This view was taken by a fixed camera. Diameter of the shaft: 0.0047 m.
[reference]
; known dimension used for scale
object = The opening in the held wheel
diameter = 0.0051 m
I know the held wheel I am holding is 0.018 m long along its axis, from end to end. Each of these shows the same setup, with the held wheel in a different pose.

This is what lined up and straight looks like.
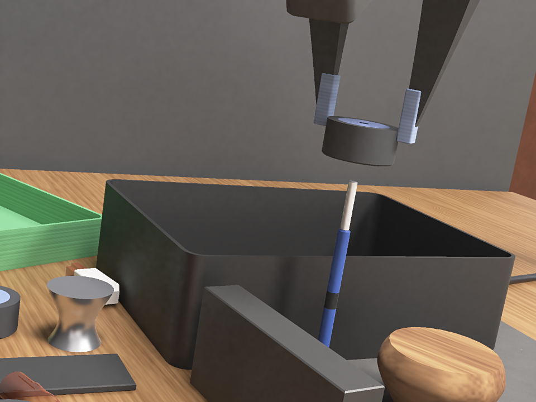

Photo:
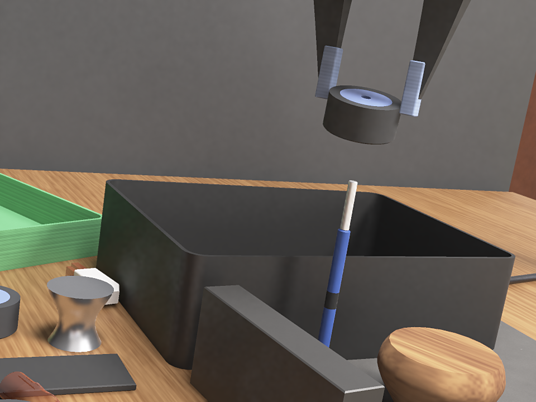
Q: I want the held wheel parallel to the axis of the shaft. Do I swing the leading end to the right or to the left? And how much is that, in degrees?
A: right, 2°
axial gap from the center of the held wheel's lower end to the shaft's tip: 26.1 mm

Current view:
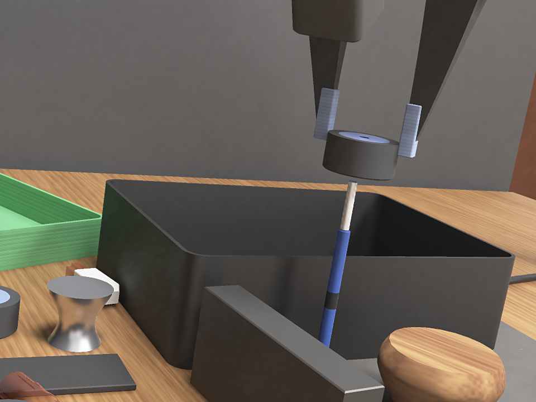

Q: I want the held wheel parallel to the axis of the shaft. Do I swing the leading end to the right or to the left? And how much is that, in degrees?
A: 0°
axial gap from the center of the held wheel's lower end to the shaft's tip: 4.9 mm
